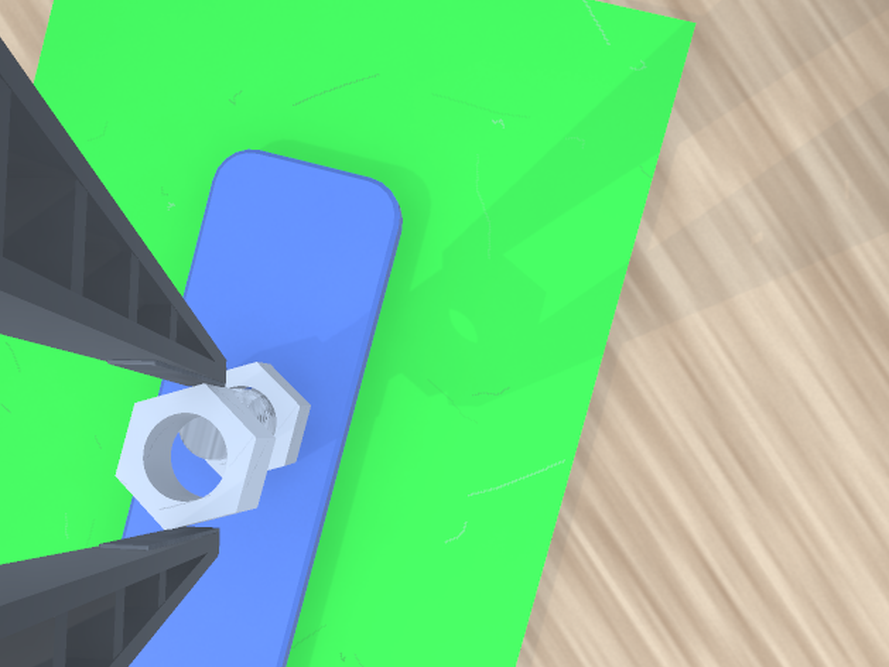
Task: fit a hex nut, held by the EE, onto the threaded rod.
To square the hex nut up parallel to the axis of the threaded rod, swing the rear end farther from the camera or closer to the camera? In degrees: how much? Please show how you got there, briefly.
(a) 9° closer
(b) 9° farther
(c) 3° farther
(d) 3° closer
If it were straight, the hex nut would be seen about 18° from end-on
It's seen about 21° from end-on
Its rear end leans 21 - 18 = 3° farther from the camera, so its leading end points closer to the camera
Final answer: d
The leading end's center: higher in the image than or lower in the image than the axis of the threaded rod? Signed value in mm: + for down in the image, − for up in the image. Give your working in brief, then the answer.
Leading end at (209, 456), threaded rod at (212, 424)
Gap along the axis ≈ 4.5 mm
Pushed straight on, it lands at (218, 454)
Its miss has a component of 30.8 px down in the image
Scale that way ≈ 6.22 px/mm
Offset = 30.8 / 6.22 = 5.0 mm
Final answer: +5.0
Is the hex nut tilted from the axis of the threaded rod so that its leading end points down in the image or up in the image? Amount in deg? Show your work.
Leading end at (209, 456)
10 mm back along its center line: (185, 457)
If it were straight, that would be at (188, 460)
The difference has a component of 4.1 px up in the image
At about 6.88 px/mm, that's 4.1 / 6.88 = 0.6 mm
Its rear end leans asin(0.6 / 10) = 3° that way, so its leading end points down in the image
Final answer: 3° down
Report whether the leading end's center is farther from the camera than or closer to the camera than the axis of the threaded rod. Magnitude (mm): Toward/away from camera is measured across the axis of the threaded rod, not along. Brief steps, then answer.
Leading end at (209, 456), threaded rod at (212, 424)
Gap along the axis ≈ 4.5 mm
Pushed straight on, it lands at (218, 454)
Its miss has a component of 1.9 px closer to the camera
Scale that way ≈ 6.05 px/mm
Offset = 1.9 / 6.05 = 0.3 mm
Final answer: 0.3 mm closer
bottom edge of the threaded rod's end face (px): (217, 459)
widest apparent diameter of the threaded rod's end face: 71 px
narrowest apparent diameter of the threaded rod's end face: 69 px
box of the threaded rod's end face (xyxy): [177, 389, 246, 459]
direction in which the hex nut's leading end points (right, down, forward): [0.16, 0.02, 0.99]
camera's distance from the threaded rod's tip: 15.2 cm
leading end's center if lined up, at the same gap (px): (203, 425)
